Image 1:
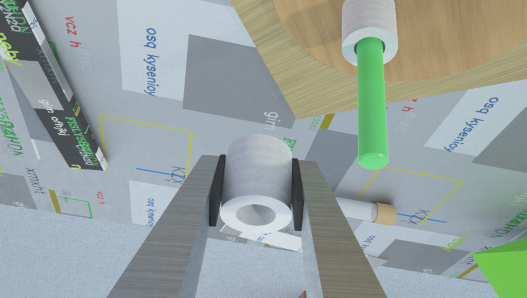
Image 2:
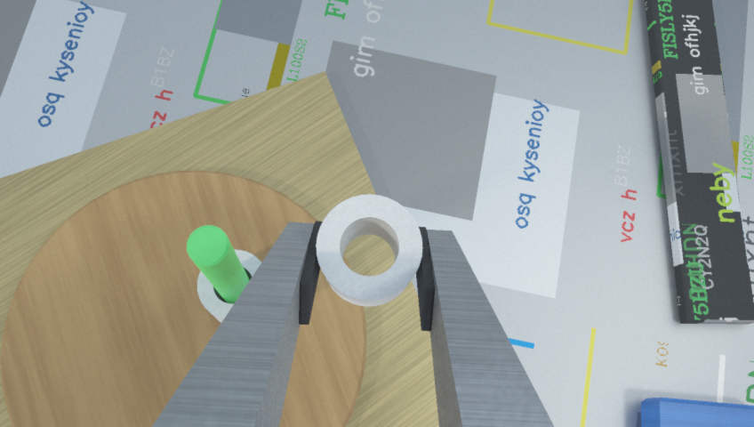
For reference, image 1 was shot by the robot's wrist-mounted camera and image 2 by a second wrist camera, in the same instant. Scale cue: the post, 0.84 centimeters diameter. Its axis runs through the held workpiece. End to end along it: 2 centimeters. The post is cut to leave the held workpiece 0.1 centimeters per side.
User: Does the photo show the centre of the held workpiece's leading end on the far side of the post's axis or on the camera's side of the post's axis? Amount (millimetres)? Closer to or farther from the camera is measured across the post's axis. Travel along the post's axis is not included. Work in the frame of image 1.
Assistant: camera's side, 4.6 mm

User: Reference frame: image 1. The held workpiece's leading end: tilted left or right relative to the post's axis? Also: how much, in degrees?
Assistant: left, 4°

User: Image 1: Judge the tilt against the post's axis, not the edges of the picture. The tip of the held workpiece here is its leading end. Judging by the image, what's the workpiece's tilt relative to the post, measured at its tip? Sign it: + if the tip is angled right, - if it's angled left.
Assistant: -4°

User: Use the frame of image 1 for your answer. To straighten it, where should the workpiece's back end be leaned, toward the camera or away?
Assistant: It should be leaned away from the camera.

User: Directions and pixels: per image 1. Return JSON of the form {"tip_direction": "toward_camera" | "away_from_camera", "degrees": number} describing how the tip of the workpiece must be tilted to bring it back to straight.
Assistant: {"tip_direction": "toward_camera", "degrees": 5}

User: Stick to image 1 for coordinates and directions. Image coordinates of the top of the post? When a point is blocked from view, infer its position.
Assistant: (373, 162)

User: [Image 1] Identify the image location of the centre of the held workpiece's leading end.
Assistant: (259, 154)

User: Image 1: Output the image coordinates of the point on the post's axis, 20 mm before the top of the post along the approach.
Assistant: (375, 226)

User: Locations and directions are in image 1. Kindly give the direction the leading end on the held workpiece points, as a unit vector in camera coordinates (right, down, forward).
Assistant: [0.04, -0.77, 0.63]

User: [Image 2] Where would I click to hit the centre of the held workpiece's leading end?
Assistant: (368, 260)

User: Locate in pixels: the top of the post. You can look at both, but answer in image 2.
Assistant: (207, 244)

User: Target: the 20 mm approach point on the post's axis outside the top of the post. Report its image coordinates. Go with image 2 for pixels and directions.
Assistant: (190, 219)

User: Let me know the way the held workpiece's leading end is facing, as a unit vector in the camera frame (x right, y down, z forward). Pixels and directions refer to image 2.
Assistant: [-0.02, 0.18, 0.98]

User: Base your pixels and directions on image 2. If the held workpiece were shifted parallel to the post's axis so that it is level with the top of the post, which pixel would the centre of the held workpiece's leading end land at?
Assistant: (368, 262)

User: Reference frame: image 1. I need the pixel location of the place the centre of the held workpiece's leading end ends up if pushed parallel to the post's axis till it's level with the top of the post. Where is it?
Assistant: (259, 148)
